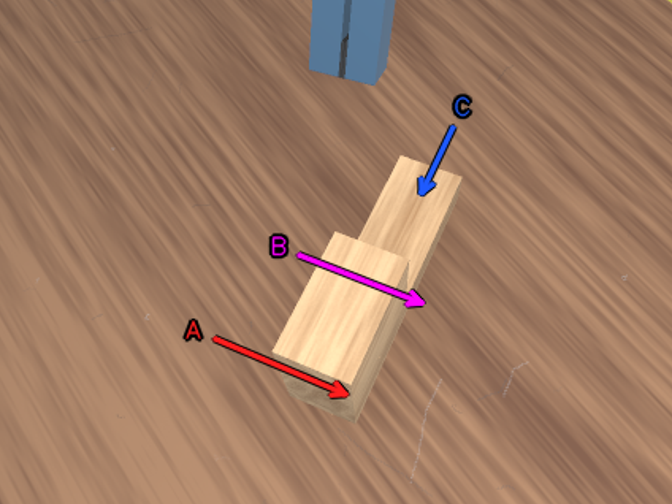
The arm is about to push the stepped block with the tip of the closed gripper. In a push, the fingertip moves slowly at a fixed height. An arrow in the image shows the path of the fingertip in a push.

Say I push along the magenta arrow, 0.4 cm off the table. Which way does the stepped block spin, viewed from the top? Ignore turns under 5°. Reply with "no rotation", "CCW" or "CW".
CW
